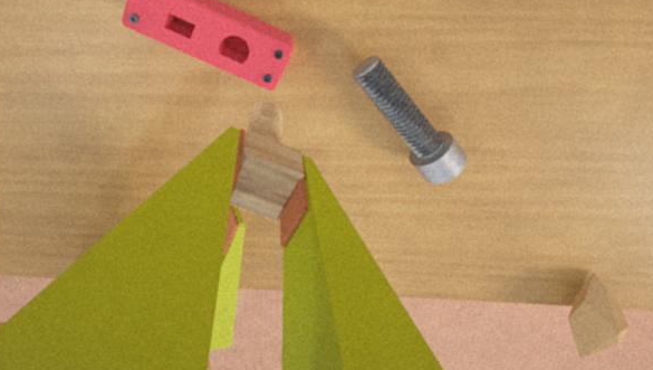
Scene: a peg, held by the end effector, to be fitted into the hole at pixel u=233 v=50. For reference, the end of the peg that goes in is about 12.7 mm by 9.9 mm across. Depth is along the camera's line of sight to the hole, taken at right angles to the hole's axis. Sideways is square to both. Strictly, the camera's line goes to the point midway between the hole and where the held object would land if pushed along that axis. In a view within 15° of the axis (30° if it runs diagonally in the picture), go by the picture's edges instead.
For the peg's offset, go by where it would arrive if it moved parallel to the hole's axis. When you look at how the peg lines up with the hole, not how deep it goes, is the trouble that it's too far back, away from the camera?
Yes
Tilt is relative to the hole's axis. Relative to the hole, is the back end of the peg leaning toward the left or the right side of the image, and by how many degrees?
Toward the right side, 4 degrees
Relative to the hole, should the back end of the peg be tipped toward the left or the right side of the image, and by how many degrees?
Toward the left side, 4 degrees
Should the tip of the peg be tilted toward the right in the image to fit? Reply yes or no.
yes
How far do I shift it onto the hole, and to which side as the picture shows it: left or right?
21.5 mm to the left
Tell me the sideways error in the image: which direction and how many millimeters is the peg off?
Right, 21.5 mm
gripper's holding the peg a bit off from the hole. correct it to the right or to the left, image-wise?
to the left
